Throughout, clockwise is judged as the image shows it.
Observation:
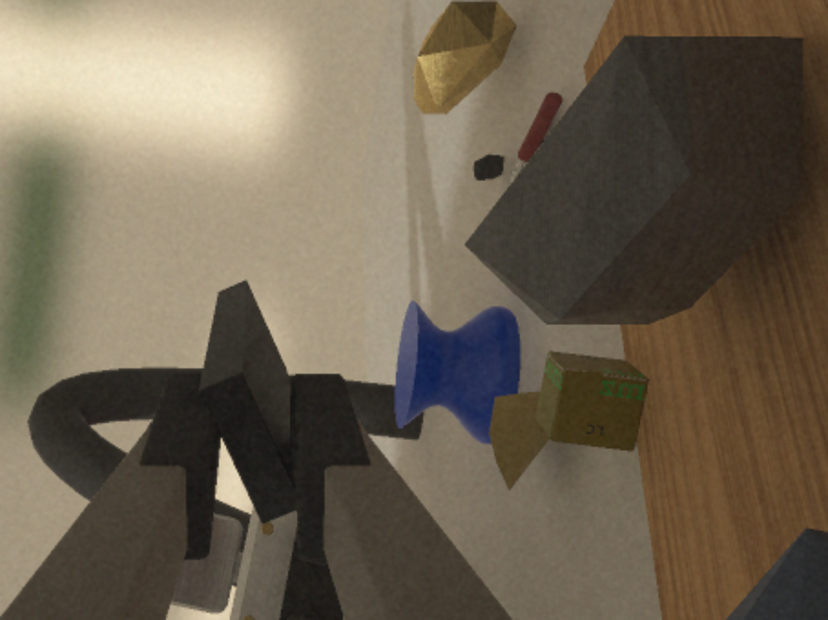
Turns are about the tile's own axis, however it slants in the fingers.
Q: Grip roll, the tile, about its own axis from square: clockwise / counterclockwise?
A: counterclockwise
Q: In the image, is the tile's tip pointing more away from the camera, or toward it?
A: away
